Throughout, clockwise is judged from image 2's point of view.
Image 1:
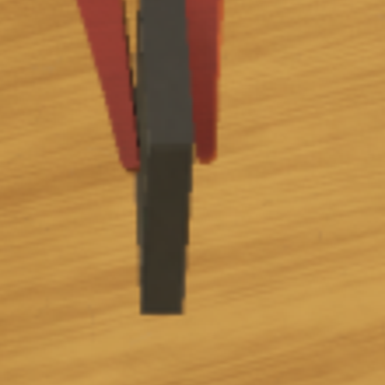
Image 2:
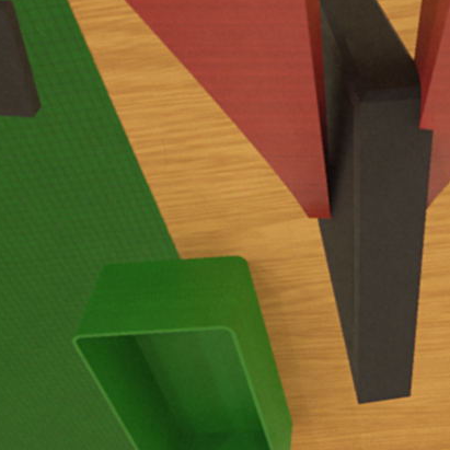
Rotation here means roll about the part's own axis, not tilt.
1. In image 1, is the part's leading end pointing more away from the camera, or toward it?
Toward
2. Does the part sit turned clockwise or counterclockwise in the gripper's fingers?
Counterclockwise
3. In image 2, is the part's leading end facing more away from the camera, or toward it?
Away
